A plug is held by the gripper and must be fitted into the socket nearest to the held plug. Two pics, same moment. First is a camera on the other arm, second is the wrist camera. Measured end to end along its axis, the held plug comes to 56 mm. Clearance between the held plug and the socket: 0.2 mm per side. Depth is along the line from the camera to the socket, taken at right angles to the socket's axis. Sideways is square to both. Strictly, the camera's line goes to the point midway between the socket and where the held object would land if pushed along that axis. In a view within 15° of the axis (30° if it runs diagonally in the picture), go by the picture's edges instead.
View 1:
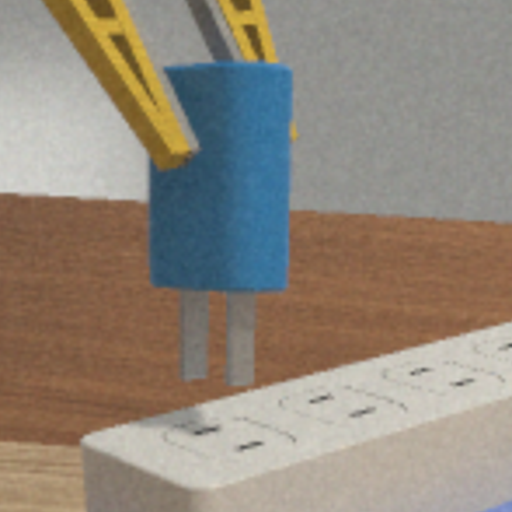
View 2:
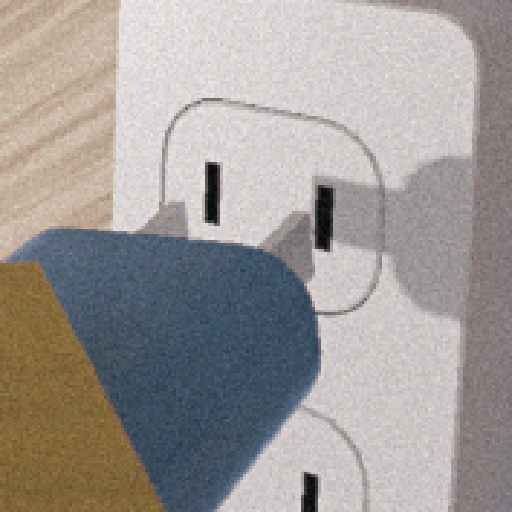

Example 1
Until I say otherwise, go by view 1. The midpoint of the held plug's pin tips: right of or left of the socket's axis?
left

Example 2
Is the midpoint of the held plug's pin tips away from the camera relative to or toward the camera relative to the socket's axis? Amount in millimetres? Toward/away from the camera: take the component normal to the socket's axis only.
2.3 mm away

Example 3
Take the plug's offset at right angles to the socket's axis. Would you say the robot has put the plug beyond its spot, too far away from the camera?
Yes

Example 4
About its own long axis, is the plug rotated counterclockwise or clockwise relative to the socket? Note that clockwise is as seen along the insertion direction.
counterclockwise

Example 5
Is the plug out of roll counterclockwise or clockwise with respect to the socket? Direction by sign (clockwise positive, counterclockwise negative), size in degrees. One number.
-6

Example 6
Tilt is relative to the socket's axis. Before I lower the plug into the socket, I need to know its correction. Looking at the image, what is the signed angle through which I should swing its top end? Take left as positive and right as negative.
2°

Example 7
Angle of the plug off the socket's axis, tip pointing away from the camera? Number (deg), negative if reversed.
-10

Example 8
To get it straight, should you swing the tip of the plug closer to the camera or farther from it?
farther

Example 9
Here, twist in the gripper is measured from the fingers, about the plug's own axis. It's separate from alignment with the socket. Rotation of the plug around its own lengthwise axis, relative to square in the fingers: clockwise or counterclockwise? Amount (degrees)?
6 degrees counterclockwise
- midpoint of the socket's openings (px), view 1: (228, 438)
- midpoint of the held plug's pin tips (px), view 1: (216, 382)
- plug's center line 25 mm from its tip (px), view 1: (217, 246)
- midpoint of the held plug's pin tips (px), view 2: (243, 234)
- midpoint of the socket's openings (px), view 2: (267, 205)
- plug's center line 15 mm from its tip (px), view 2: (177, 300)
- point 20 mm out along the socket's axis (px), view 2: (163, 253)
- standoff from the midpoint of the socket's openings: 10.4 mm
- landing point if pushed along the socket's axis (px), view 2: (294, 210)
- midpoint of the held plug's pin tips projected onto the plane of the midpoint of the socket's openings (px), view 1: (218, 434)

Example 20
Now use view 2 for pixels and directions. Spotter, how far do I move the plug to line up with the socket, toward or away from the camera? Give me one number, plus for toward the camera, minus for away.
-2.6 mm

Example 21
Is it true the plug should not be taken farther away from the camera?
No

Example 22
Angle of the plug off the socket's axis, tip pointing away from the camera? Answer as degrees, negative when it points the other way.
+1
